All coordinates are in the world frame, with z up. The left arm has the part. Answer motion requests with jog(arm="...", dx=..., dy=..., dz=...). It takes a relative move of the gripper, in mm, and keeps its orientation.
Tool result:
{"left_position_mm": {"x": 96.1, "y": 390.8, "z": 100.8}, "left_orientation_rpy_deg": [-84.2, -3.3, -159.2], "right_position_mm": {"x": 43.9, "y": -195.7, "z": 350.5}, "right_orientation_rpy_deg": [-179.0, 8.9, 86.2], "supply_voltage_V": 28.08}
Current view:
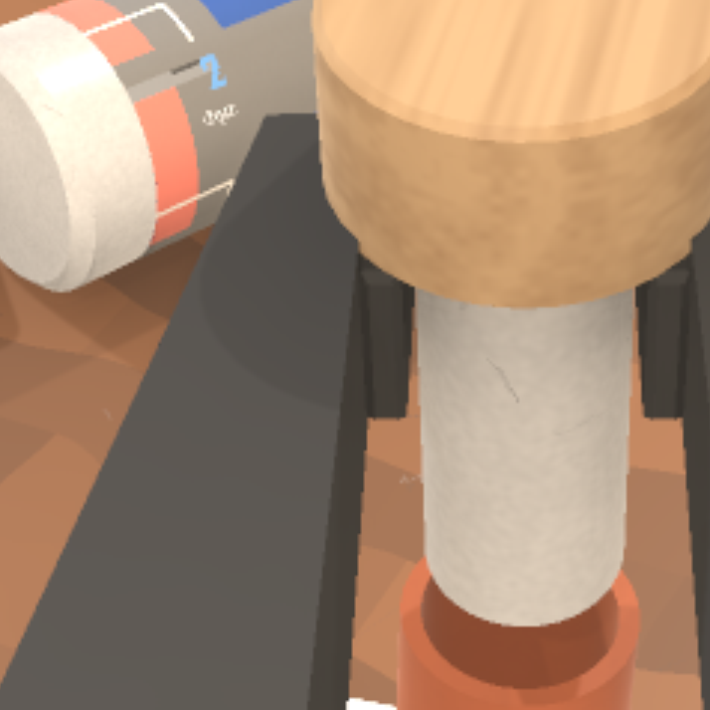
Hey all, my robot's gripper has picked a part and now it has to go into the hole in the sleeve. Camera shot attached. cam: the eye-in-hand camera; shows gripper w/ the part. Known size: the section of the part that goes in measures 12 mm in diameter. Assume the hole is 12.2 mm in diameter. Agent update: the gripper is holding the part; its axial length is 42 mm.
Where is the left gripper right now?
{"x": 96.1, "y": 390.8, "z": 100.8}
